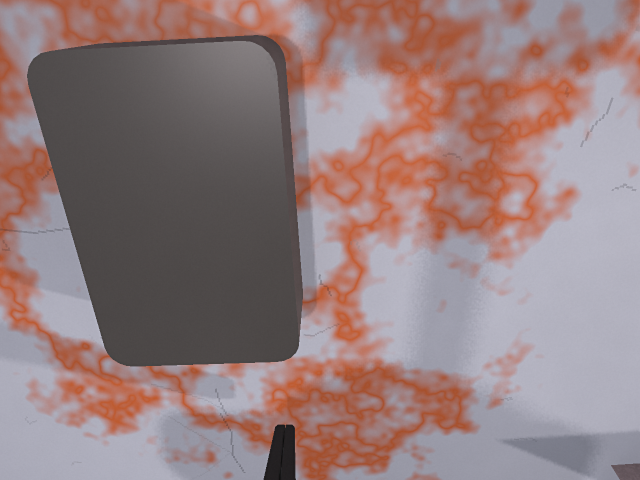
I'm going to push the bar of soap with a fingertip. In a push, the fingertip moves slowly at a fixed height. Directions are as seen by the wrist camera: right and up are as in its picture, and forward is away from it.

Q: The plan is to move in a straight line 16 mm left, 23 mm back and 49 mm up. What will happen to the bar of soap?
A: It slides along with almost no turn.
